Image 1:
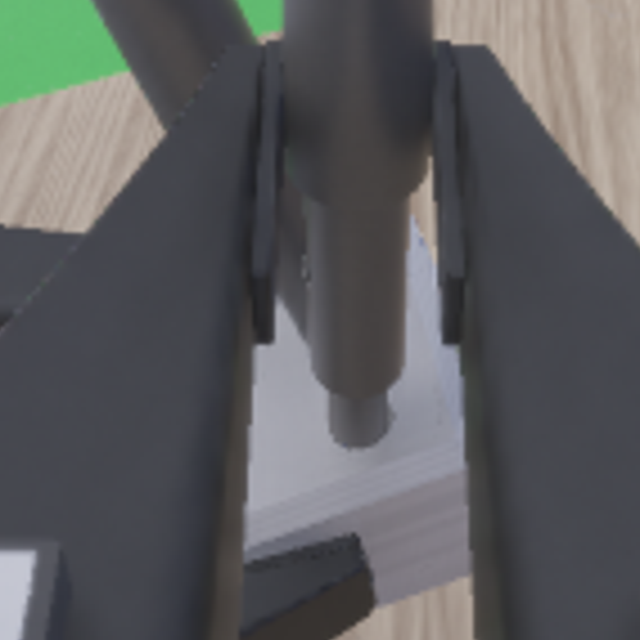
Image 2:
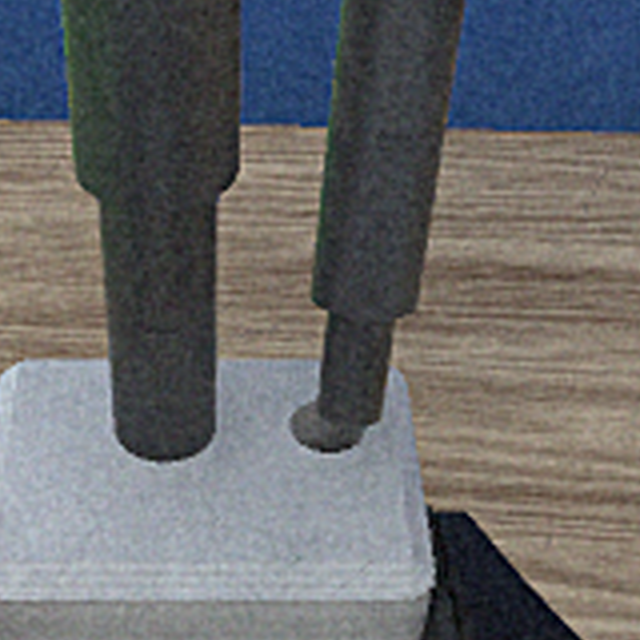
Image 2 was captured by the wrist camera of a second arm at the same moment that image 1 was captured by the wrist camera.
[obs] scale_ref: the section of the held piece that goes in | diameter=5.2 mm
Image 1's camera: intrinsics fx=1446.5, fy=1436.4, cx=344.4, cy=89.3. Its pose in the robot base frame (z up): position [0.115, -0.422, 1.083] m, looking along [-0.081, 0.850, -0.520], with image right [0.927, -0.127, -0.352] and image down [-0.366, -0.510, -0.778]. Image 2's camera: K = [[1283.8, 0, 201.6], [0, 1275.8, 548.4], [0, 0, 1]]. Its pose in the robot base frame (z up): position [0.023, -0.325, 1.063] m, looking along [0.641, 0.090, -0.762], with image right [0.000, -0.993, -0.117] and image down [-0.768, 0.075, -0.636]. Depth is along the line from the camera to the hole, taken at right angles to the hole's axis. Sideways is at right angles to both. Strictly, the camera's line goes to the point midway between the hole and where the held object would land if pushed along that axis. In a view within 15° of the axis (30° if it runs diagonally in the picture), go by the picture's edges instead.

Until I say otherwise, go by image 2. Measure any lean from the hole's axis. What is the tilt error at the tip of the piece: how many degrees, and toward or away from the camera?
19° toward the camera
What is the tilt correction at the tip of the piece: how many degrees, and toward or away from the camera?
19° away from the camera
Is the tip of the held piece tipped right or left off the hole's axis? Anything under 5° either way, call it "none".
none
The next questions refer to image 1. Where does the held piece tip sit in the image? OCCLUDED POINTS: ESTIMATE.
(357, 425)
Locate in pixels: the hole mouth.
(362, 421)
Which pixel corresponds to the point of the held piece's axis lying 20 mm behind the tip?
(357, 276)
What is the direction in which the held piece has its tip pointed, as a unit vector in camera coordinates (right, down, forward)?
[0.00, 0.76, 0.66]
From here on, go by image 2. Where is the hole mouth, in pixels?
(327, 426)
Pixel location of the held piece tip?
(348, 413)
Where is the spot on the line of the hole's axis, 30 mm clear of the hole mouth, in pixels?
(364, 74)
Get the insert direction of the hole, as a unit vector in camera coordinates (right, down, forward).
[0.00, 0.64, 0.77]
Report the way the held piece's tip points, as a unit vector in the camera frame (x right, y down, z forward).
[-0.06, 0.85, 0.52]
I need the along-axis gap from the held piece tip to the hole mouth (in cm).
0.16
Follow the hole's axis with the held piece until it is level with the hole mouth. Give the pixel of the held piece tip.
(346, 428)
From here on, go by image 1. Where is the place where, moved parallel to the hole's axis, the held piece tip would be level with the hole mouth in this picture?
(363, 435)
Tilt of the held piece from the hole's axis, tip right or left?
left
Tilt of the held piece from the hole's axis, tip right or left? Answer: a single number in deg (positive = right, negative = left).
-17
